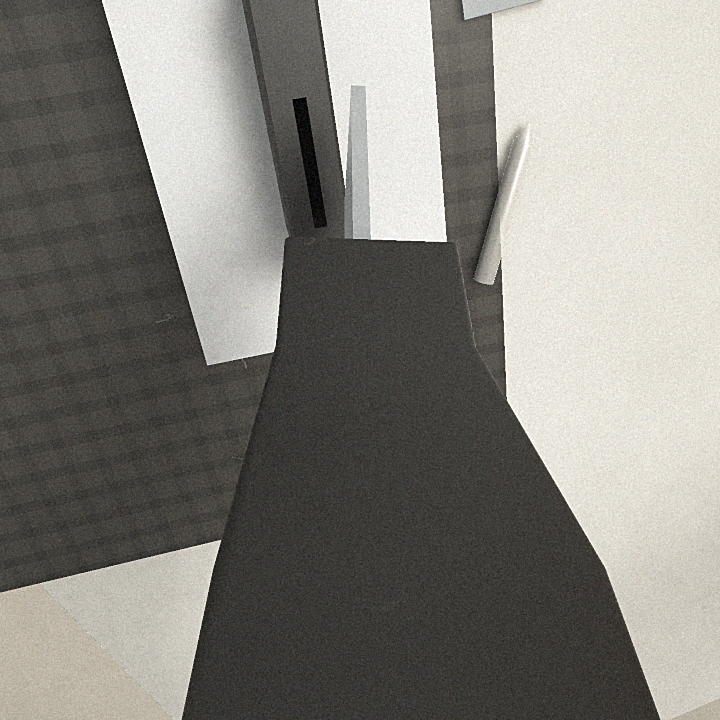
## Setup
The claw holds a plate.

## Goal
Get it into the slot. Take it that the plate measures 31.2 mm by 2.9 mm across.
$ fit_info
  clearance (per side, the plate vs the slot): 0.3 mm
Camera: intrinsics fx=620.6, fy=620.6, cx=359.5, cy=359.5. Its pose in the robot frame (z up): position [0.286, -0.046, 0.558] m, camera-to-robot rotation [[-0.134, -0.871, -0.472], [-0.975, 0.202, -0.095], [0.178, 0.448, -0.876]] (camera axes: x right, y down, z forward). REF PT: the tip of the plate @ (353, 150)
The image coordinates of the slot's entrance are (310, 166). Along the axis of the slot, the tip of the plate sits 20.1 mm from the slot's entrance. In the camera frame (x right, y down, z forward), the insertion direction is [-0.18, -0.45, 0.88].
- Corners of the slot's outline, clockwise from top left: (292, 99), (306, 97), (327, 226), (314, 228)
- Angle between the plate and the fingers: 0.0°
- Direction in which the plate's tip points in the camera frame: [-0.02, -0.83, 0.56]
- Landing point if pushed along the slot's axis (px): (340, 138)

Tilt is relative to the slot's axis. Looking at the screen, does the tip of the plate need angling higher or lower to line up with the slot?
Lower

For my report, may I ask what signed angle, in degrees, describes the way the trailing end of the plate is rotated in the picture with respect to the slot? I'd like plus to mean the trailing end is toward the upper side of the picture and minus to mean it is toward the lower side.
-29.1°

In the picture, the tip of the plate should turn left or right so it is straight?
left

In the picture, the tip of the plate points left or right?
right

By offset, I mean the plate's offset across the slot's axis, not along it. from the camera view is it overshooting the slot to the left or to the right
to the right

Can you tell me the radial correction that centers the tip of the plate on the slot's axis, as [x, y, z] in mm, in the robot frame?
[-5.3, 8.4, 0.0]

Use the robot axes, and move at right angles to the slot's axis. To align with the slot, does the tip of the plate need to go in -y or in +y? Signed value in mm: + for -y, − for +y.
-8.4

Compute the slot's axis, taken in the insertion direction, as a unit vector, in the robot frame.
[0.00, 0.00, -1.00]

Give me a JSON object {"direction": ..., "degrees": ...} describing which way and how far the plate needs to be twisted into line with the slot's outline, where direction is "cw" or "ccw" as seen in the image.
{"direction": "ccw", "degrees": 8.6}

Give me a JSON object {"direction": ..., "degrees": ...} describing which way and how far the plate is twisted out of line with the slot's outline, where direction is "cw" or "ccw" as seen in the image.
{"direction": "cw", "degrees": 8.6}

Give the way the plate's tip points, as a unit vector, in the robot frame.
[0.46, -0.21, -0.86]

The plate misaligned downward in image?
No

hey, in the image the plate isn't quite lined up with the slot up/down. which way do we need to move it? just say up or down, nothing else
down
